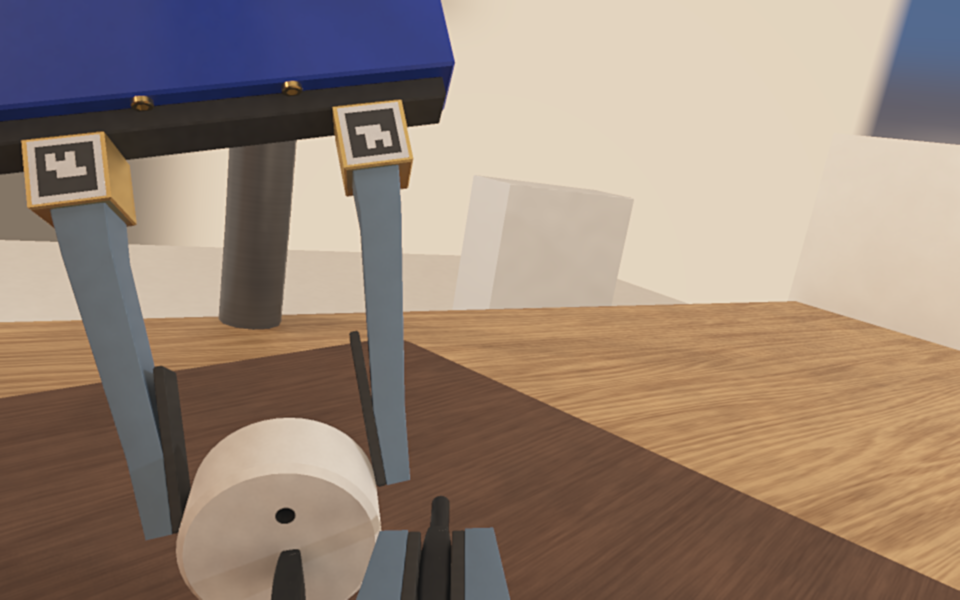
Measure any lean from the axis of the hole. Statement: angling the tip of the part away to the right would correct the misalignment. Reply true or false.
false
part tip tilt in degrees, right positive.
11
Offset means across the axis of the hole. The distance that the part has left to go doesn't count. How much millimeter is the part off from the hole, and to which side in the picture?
31.1 mm to the right
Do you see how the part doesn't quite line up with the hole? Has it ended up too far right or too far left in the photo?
It's ended up too far right.
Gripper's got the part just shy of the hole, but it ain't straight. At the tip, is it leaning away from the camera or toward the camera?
Away
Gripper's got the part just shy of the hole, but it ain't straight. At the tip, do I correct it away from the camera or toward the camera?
Toward
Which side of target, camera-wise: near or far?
Far.
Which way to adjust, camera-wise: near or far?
Near.
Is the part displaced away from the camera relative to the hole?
Yes
